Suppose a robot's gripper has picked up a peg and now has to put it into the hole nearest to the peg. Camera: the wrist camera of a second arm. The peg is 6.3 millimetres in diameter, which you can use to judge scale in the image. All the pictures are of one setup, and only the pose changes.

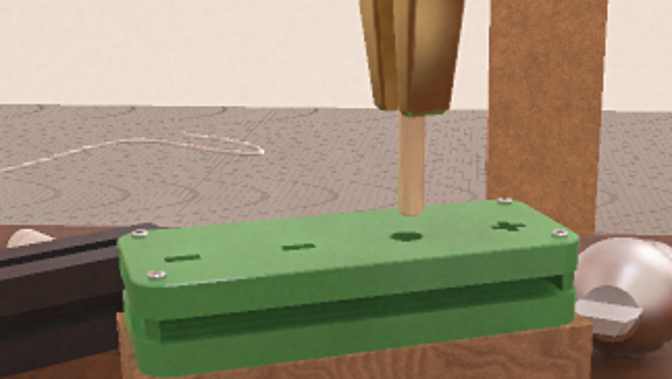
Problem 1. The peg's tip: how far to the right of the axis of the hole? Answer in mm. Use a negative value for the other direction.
1.0

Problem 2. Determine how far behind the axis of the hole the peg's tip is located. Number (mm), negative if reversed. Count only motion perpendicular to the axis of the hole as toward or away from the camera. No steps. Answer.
-7.9

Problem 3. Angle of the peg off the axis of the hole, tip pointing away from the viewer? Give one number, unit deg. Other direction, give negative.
2

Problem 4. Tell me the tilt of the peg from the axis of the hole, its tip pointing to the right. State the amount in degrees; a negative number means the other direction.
-1
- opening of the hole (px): (406, 236)
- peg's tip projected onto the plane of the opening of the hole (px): (410, 245)

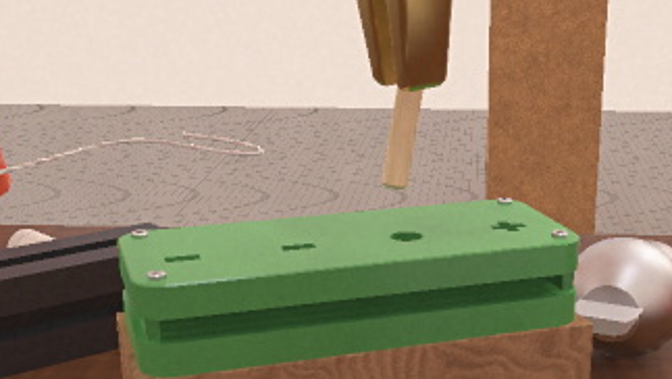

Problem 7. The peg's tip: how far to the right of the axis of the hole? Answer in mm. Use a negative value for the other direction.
-3.0

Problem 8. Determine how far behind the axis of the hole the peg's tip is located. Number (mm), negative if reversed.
-2.1

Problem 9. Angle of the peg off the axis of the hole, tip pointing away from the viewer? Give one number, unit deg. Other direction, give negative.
-6

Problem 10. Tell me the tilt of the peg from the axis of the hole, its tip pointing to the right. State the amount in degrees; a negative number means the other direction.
-10
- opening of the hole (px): (406, 236)
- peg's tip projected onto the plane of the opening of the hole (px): (394, 238)

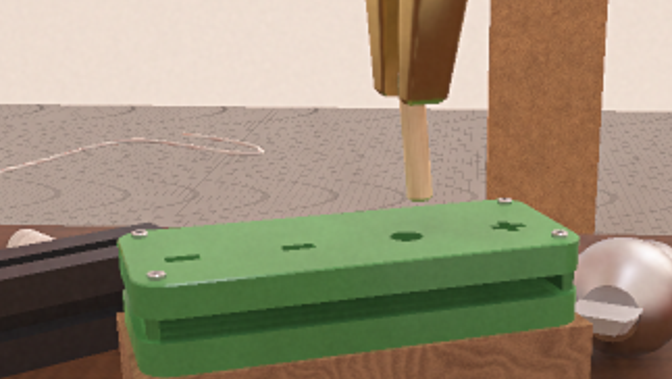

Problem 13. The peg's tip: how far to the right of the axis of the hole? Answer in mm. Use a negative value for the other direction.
3.4

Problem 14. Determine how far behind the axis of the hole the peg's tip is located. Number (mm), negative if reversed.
0.5

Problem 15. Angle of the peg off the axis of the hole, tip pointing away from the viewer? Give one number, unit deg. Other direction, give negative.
-3

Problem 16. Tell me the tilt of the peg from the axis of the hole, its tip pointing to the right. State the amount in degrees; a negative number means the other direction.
5
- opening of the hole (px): (406, 236)
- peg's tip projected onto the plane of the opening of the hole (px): (420, 235)

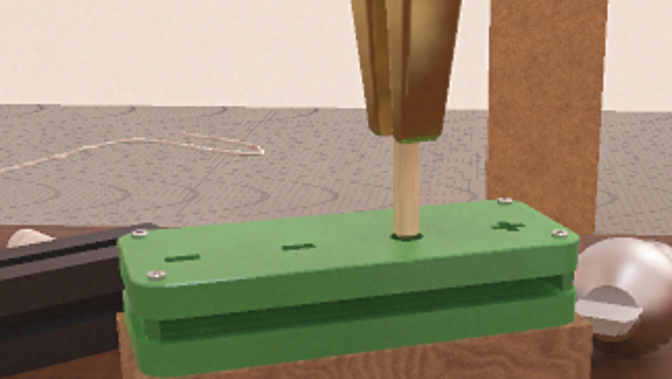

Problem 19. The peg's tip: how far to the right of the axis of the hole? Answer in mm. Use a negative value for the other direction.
0.0

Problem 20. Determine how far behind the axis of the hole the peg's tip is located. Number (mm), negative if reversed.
0.0

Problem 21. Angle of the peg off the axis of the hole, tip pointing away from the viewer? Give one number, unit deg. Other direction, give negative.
0

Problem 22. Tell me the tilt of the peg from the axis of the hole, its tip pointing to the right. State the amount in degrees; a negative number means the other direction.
0
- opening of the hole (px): (406, 236)
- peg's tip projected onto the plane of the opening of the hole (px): (406, 236)

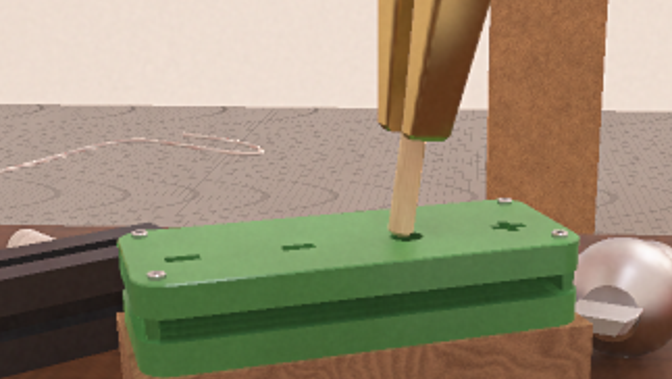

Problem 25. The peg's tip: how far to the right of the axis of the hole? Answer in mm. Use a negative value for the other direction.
-1.5

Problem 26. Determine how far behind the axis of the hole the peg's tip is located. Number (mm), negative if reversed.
-0.9

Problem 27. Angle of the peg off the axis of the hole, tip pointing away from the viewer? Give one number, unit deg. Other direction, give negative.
-2

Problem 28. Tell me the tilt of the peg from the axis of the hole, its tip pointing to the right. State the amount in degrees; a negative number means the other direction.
-8
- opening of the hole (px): (406, 236)
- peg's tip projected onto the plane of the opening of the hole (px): (400, 237)

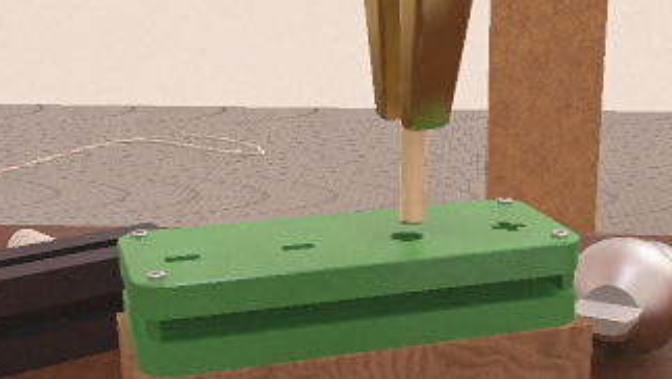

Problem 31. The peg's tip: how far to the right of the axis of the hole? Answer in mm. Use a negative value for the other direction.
1.2

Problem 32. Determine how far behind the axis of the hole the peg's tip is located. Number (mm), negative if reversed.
0.8

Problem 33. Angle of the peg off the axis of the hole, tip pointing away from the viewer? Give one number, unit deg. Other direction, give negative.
-10

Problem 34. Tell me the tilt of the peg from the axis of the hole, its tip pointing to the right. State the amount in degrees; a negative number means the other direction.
-2
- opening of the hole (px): (406, 236)
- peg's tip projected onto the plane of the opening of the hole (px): (411, 235)
